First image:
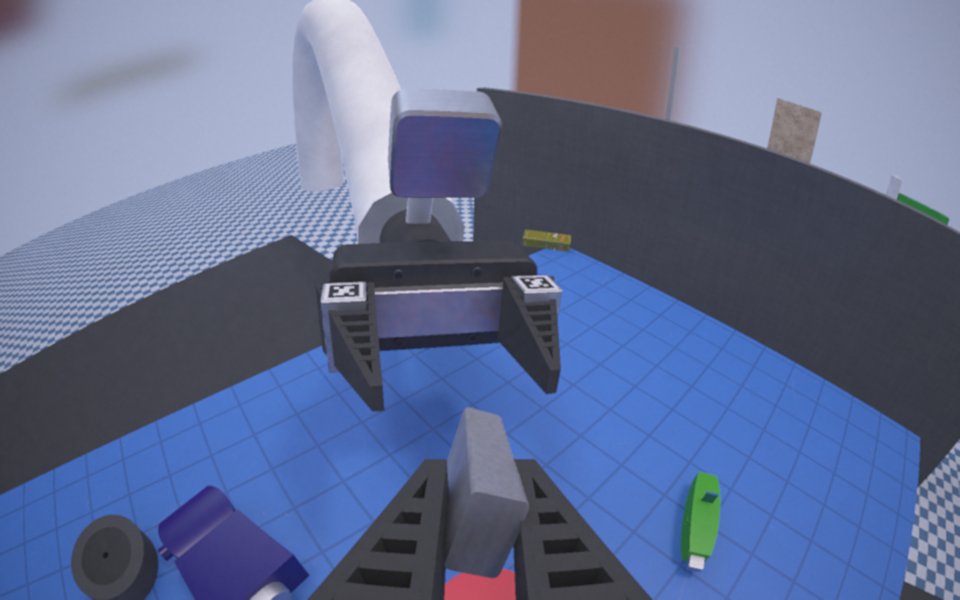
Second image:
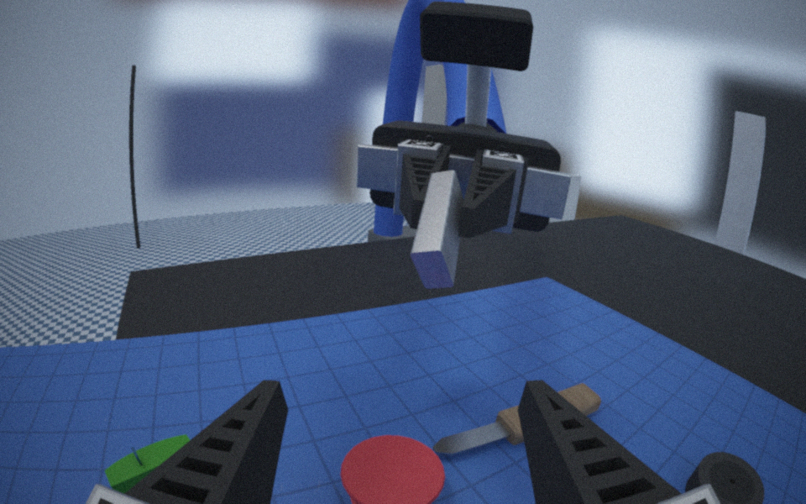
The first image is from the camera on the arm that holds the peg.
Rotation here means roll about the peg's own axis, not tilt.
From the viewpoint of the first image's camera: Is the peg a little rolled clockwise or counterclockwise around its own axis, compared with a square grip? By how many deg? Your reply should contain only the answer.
clockwise, 18 degrees
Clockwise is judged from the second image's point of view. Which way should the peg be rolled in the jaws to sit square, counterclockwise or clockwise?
clockwise
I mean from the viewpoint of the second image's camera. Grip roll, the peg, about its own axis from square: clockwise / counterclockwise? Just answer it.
counterclockwise
